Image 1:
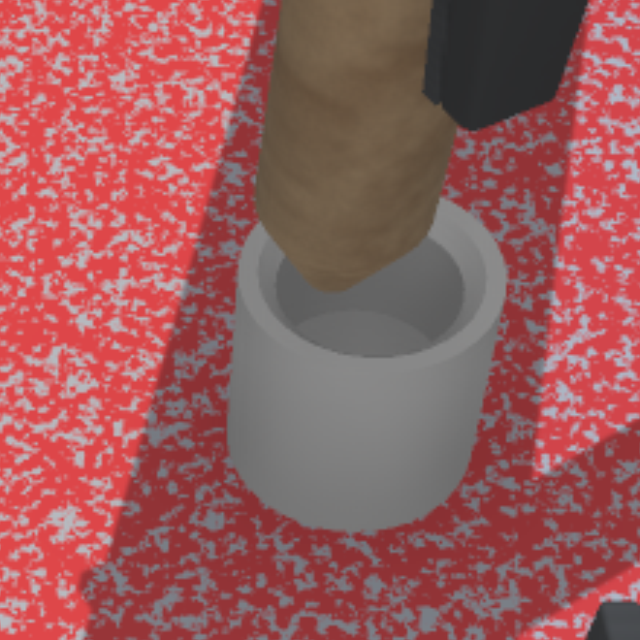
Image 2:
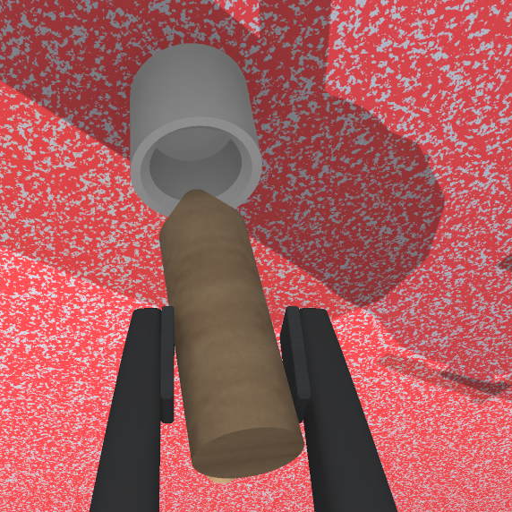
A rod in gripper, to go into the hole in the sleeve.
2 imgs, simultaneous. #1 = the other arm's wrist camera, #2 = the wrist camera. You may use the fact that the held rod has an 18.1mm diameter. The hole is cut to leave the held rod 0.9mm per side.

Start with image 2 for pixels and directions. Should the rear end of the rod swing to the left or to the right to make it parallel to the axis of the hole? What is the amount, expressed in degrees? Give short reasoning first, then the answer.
Leading end at [195, 199]
50 mm back along its center line: [236, 399]
If it were straight, that would be at [215, 402]
The difference has a component of 21.6 px to the right
At about 5.92 px/mm, that's 21.6 / 5.92 = 3.6 mm
Its rear end leans asin(3.6 / 50) = 4° that way, so its leading end points to the left
=> left, 4 deg
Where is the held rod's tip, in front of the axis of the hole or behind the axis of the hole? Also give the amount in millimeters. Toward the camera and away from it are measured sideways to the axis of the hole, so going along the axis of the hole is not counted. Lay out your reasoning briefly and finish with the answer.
Image 2: leading end at [195, 199], hole at [196, 173]
Image 1: leading end at [330, 271], hole at [371, 273]
Let g be the gap along the axis, d the offset away from image 2's camera, and s the offset to the right in image 2
s ≈ -0.8 mm
In image 2 it looks 5.5 mm out along the axis: 0.65 g + 0.76 d = 5.5
In image 1 it looks -0.2 mm out along the axis: 0.7 g - 0.49 d - 0.52 s = -0.2
Solving: g = 2.6 mm, d = 5.0 mm
=> behind, 5.0 mm
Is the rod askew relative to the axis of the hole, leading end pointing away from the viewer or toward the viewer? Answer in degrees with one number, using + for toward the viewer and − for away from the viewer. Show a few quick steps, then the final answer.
If it were straight, the rod would be seen about 43° from end-on
It's seen about 43° from end-on
Its rear end leans 43 - 43 = 0°
=> 0
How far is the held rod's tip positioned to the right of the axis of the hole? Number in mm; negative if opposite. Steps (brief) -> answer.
Leading end at [195, 199], hole at [196, 173]
Gap along the axis ≈ 2.6 mm
Pushed straight in, it lands at [194, 191]
Its miss has a component of 3.5 px to the left
Scale that way ≈ 4.62 px/mm
Offset = 3.5 / 4.62 = 0.8 mm
=> -0.8
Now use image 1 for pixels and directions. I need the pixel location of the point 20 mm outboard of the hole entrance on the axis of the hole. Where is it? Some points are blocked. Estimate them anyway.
[391, 130]
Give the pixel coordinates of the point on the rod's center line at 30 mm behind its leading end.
[372, 57]
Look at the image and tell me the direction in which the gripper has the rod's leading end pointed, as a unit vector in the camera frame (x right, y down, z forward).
[0.04, 0.51, 0.86]
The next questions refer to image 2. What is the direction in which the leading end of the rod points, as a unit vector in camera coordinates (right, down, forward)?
[-0.12, -0.79, 0.60]
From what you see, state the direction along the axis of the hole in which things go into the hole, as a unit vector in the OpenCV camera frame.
[-0.05, -0.80, 0.60]
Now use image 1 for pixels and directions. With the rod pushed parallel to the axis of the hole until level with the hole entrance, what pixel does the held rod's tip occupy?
[328, 289]
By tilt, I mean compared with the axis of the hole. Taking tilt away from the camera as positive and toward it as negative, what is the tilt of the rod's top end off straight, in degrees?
-3°
